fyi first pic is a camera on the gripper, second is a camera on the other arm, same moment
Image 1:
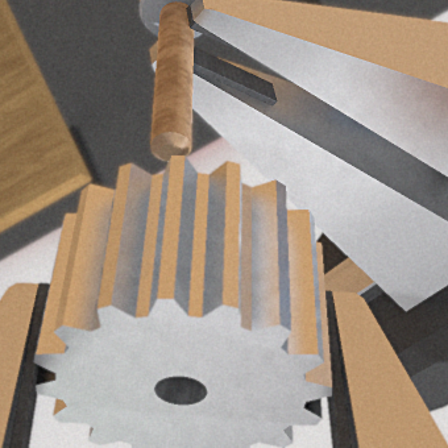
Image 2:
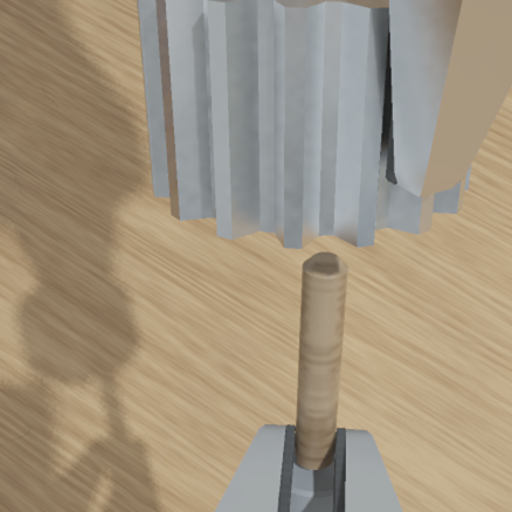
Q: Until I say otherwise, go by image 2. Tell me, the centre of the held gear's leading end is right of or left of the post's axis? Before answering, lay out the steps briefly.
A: Leading end at (310, 178), post at (325, 258)
Gap along the axis ≈ 14.1 mm
Pushed straight on, it lands at (306, 279)
Its miss has a component of 18.6 px left
Scale that way ≈ 7.59 px/mm
Offset = 18.6 / 7.59 = 2.5 mm
Answer: left
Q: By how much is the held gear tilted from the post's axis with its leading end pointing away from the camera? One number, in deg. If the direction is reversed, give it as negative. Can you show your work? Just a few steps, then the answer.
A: If it were straight, the held gear would be seen about 66° from end-on
It's seen about 68° from end-on
Its tail end leans 68 - 66 = 2° away from the camera, so its leading end points toward the camera
Answer: -2
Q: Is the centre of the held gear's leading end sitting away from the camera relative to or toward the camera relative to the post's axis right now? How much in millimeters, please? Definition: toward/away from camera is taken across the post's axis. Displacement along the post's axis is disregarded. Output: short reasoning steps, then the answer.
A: Image 2: leading end at (310, 178), post at (325, 258)
Image 1: leading end at (190, 249), post at (170, 153)
Let g be the gap along the axis, d the offset away from image 2's camera, and s the offset to the right in image 2
s ≈ -2.5 mm
In image 2 it looks 9.4 mm out along the axis: 0.87 g + 0.49 d + 0.01 s = 9.4
In image 1 it looks 3.5 mm across the axis (right is positive): -0.83 d + 0.56 s = 3.5
Solving: g = 14.2 mm, d = -5.9 mm
Answer: 5.9 mm toward
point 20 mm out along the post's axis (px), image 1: (165, 255)
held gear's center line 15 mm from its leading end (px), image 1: (184, 337)
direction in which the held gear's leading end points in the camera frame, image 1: [0.07, -0.67, 0.74]
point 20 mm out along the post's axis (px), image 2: (334, 115)
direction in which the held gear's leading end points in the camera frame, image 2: [-0.02, 0.87, 0.49]
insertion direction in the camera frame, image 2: [-0.04, 0.86, 0.51]
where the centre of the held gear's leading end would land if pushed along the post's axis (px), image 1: (191, 178)
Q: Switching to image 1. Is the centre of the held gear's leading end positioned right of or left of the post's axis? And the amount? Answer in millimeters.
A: 3.4 mm right
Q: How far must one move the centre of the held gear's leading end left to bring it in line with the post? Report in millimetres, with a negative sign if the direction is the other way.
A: +3.4
